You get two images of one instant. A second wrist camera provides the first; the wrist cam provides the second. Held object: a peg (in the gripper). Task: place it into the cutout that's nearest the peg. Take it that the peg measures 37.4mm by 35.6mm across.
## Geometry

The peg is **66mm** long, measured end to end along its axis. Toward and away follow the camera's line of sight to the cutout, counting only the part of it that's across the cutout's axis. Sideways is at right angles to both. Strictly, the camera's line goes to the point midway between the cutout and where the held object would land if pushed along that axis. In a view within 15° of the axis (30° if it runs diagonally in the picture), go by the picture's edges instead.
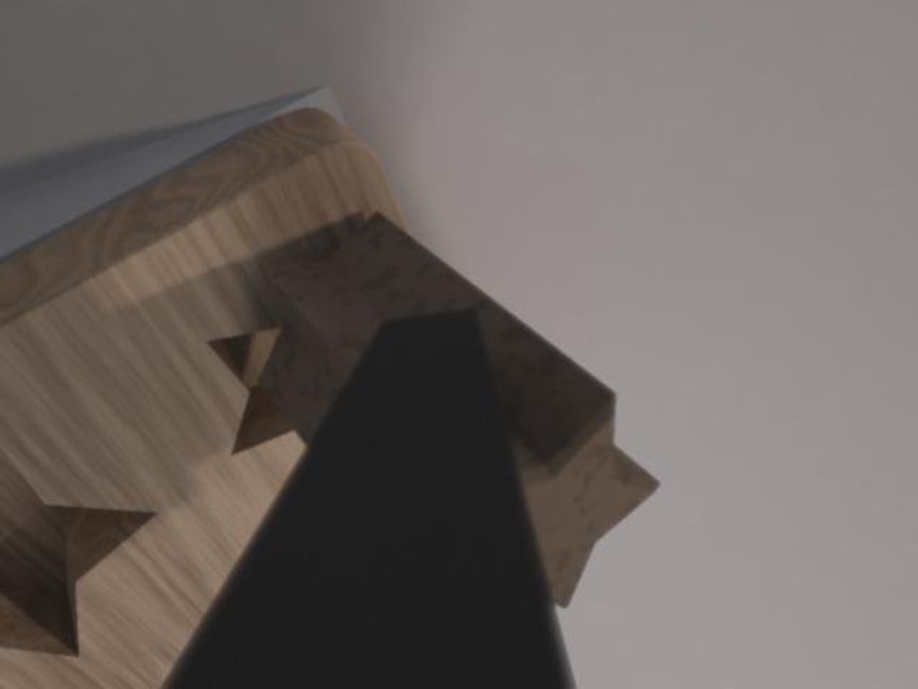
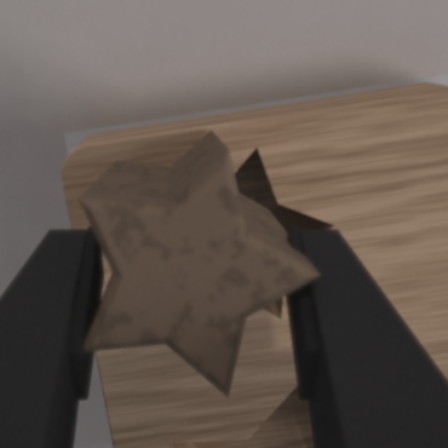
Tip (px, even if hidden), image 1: (337, 307)
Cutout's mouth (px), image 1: (313, 373)
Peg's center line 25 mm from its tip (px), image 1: (404, 373)
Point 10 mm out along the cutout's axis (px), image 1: (331, 401)
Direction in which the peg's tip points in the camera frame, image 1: [-0.53, -0.47, 0.70]
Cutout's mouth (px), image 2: (240, 239)
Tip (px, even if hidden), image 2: (185, 209)
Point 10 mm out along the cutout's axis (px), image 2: (243, 252)
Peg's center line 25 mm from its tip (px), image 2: (185, 228)
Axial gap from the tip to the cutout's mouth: 1.8 mm
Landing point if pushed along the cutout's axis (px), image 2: (185, 207)
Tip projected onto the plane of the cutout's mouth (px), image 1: (334, 302)
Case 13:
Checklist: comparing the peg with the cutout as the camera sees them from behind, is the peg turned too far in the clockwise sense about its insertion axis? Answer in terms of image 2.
Yes
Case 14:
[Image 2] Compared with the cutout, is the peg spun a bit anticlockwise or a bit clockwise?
clockwise
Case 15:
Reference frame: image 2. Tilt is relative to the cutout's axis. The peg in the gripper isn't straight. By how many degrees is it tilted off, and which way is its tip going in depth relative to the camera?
5°, tip away from the camera
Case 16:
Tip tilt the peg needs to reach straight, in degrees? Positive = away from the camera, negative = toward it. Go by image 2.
-5°
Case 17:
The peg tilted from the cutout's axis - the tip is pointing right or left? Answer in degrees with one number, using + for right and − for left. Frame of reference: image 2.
-1
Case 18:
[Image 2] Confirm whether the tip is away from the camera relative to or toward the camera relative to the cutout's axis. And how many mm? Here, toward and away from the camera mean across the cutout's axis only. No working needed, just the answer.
9.4 mm toward
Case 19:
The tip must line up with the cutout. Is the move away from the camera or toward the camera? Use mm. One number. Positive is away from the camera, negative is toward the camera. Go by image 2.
9.4
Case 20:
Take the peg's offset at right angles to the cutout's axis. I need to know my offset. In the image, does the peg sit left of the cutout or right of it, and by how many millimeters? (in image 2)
Left of it, 12.2 mm
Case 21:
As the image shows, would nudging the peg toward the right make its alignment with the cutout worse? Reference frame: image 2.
No
